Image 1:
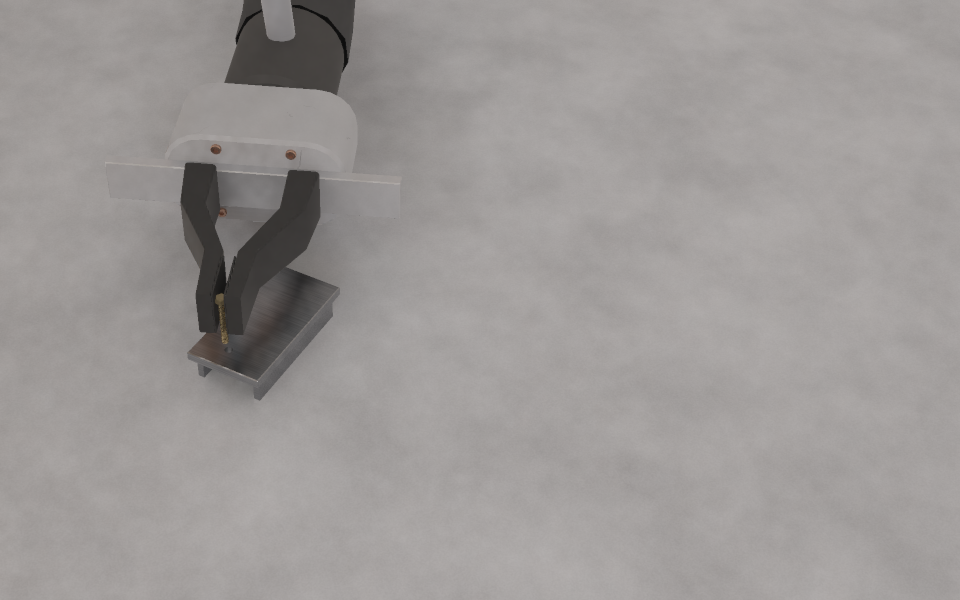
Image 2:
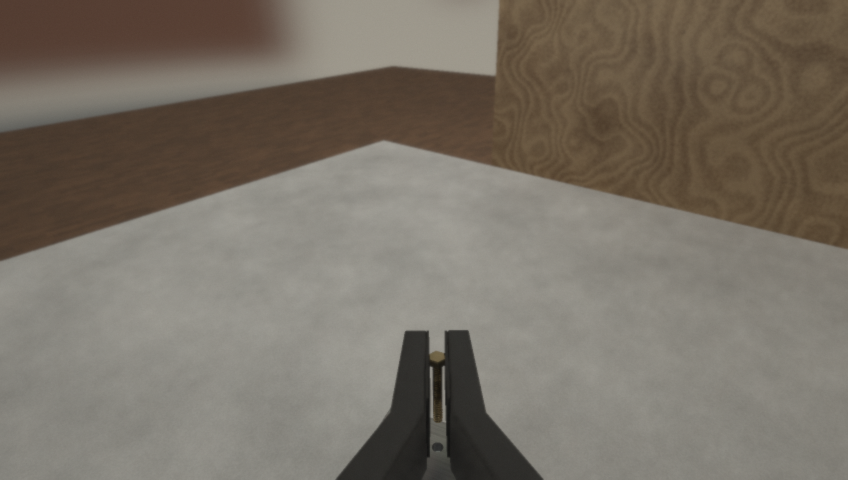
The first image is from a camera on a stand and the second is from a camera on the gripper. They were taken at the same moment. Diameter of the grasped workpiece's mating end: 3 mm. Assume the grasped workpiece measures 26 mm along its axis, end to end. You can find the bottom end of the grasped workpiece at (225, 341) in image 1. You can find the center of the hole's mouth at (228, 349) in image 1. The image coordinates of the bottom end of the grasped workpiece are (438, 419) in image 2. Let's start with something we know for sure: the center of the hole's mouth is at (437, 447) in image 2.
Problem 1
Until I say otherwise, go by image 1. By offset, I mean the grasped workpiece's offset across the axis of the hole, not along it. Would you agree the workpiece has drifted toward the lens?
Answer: Yes

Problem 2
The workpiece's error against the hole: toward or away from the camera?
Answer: Toward

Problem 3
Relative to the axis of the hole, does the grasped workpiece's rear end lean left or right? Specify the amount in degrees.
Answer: 0 deg

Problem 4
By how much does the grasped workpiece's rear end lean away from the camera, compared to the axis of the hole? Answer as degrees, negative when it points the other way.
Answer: 0

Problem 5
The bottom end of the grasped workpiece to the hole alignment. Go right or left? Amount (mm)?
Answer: Right, 1 mm

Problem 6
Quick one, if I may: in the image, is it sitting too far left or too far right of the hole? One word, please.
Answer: left
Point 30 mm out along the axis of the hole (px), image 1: (223, 298)
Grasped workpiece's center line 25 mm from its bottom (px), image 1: (221, 298)
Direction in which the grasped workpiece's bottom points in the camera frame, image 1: [-0.06, 0.74, 0.67]
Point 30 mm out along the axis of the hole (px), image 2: (436, 375)
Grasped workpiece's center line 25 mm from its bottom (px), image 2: (437, 357)
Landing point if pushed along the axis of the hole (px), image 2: (438, 437)
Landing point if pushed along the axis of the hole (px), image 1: (226, 355)
